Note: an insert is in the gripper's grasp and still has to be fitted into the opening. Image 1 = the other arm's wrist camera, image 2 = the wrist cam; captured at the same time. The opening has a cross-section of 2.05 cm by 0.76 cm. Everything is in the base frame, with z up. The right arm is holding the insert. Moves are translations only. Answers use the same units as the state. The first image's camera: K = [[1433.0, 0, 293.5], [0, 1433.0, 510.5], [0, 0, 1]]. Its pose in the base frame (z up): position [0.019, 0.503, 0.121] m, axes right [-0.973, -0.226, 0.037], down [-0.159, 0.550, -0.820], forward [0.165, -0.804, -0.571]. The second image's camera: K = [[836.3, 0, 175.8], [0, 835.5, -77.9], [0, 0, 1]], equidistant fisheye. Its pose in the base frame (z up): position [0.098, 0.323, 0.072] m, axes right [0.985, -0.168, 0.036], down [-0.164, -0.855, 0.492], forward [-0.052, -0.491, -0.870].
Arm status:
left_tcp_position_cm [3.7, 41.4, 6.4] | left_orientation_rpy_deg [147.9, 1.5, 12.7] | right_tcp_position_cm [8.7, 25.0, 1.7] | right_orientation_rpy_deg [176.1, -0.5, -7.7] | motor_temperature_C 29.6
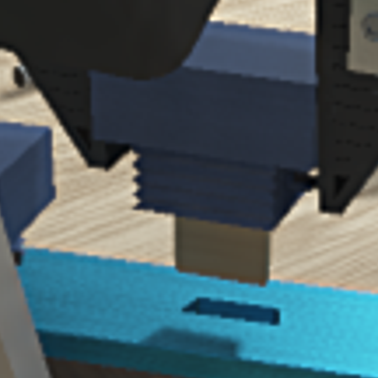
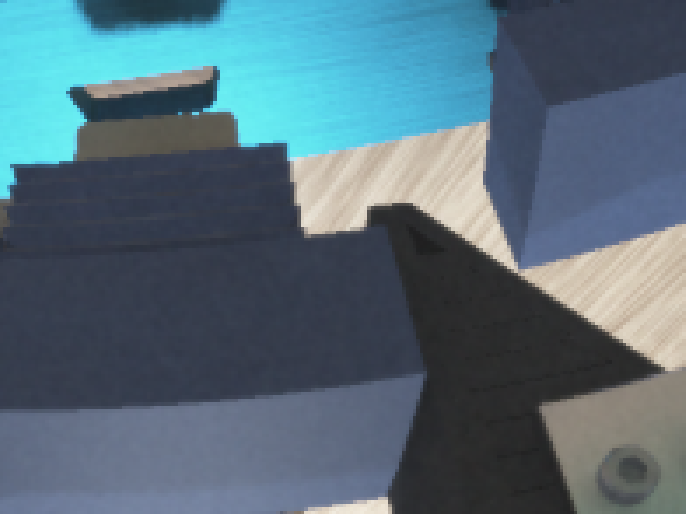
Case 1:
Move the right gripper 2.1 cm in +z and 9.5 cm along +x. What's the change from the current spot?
[9.5, 0.0, 2.1]

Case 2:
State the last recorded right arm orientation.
[176.1, -0.5, -7.7]

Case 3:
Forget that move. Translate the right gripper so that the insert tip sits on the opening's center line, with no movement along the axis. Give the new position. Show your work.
Now at [8.7, 25.0, 1.7]
Move by [-0.2, -0.1, 0.0]
x: 8.7 - 0.2 = 8.5
y: 25.0 - 0.1 = 24.9
z: 1.7 + 0.0 = 1.7
=> [8.5, 24.9, 1.7]
